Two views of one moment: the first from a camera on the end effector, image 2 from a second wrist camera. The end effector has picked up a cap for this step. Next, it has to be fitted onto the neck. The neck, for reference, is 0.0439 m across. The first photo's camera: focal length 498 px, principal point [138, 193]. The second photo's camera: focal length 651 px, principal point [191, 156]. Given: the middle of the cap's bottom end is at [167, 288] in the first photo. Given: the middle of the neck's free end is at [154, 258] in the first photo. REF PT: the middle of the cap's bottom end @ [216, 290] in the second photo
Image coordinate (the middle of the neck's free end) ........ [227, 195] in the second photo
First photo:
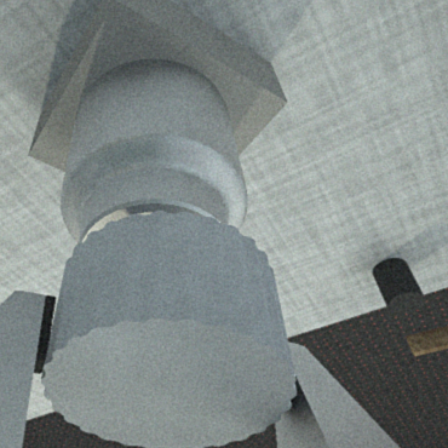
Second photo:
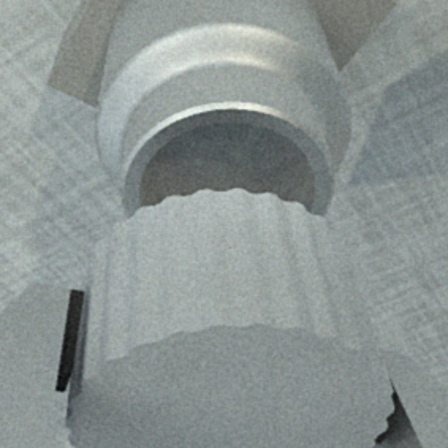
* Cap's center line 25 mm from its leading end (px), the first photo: [166, 383]
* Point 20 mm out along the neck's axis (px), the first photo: [155, 317]
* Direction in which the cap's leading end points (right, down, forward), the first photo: [0.05, -0.64, 0.77]
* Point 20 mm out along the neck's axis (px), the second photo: [233, 267]
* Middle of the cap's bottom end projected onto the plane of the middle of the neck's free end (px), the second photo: [213, 226]
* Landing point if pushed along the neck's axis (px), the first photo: [165, 237]
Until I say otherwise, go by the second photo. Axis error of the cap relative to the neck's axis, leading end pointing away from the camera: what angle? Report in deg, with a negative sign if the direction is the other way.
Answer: -1
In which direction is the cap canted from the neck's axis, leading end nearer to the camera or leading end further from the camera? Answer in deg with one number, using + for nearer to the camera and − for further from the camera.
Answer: 1
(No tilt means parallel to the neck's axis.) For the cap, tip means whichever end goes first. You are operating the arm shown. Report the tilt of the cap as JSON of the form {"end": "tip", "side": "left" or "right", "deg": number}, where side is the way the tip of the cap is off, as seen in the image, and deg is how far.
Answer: {"end": "tip", "side": "left", "deg": 2}
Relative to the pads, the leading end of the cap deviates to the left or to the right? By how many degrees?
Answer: Left, 2°
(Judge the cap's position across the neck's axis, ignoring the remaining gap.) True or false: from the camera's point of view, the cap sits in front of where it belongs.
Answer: False
